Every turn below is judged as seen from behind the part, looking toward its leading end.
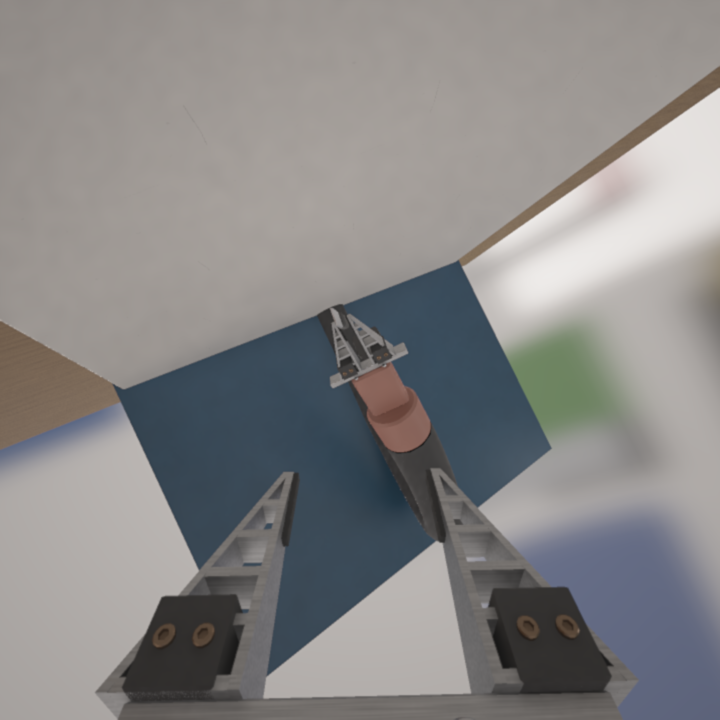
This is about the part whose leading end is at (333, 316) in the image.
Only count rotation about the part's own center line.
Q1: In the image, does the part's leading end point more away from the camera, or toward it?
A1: toward
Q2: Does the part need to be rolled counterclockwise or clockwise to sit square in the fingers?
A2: clockwise
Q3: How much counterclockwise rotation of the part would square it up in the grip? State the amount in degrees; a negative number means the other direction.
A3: -6
